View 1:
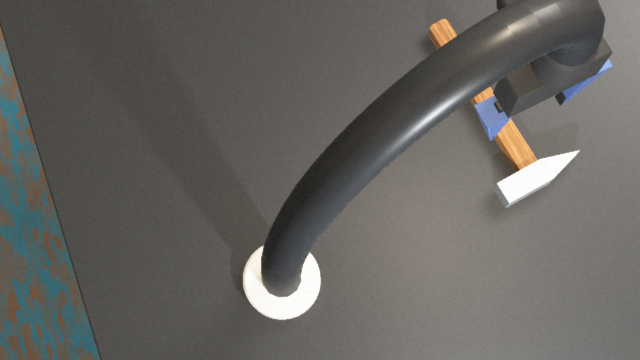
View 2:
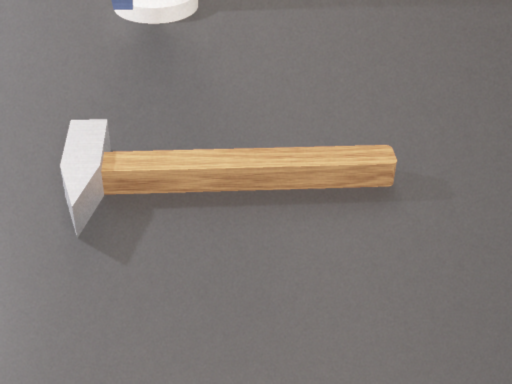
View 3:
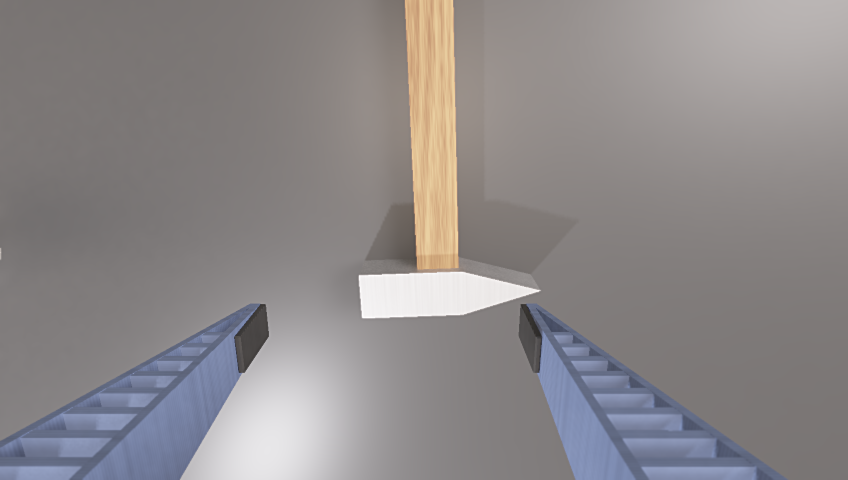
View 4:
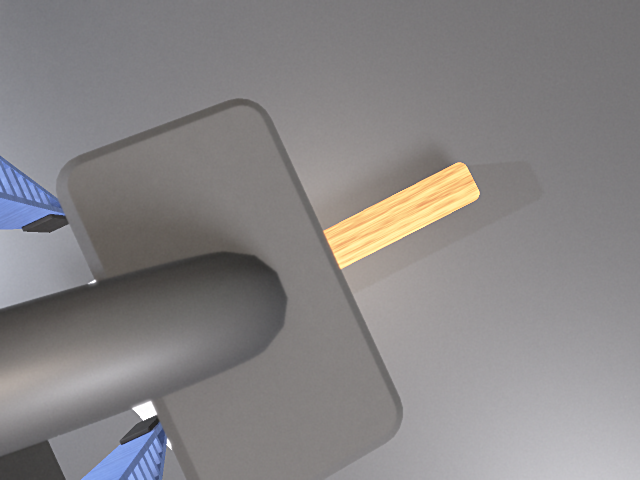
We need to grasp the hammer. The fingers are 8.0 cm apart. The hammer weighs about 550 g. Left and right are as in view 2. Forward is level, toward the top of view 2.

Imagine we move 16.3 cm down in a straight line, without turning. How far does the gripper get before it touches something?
About 14.9 cm
